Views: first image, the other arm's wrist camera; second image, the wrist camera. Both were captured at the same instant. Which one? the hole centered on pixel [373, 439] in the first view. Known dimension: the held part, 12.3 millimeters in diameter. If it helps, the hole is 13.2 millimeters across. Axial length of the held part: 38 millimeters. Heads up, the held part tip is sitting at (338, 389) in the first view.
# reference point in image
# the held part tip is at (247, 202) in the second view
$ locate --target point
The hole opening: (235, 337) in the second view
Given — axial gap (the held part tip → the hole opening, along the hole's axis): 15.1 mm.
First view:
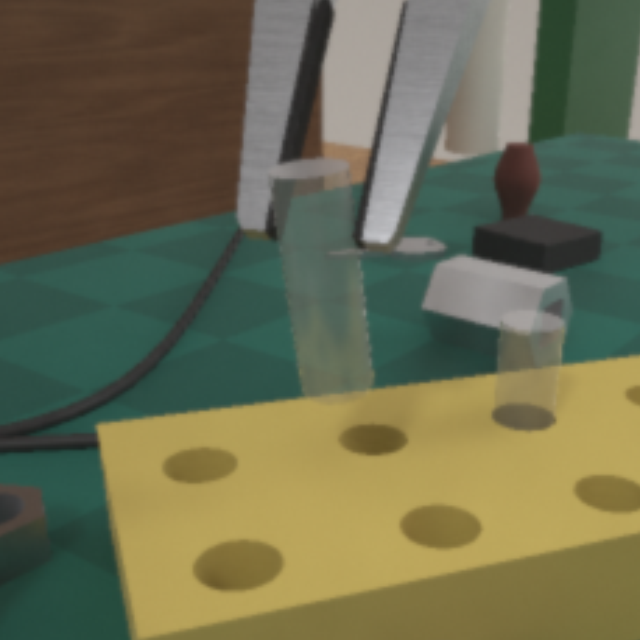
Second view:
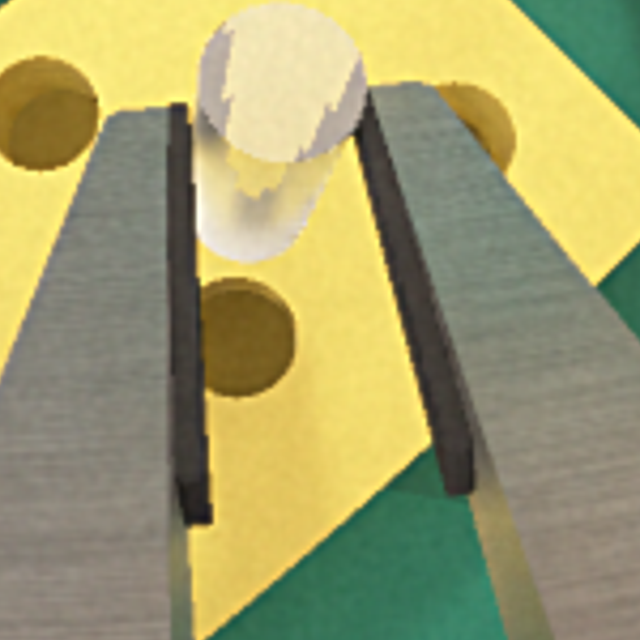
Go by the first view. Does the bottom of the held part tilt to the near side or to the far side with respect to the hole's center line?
far side
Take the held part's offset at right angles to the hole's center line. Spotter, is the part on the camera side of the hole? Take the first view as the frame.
Yes
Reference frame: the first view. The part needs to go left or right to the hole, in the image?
Right
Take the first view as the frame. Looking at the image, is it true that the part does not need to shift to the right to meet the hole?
No
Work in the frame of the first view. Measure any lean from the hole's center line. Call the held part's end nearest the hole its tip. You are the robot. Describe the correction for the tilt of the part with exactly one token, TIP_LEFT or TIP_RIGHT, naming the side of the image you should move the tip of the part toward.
TIP_LEFT
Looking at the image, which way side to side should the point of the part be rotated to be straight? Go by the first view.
Left
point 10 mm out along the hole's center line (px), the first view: (373, 391)
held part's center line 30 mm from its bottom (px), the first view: (315, 217)
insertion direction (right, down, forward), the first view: [-0.04, 0.90, 0.44]
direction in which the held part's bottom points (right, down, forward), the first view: [0.07, 0.86, 0.50]
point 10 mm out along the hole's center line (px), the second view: (233, 332)
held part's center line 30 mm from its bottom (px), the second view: (273, 111)
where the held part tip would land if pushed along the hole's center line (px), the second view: (249, 222)
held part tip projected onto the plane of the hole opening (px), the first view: (338, 466)
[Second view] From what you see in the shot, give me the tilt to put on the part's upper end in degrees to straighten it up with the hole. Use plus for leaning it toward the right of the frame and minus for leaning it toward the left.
-5°
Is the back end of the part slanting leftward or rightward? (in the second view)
It slants rightward.
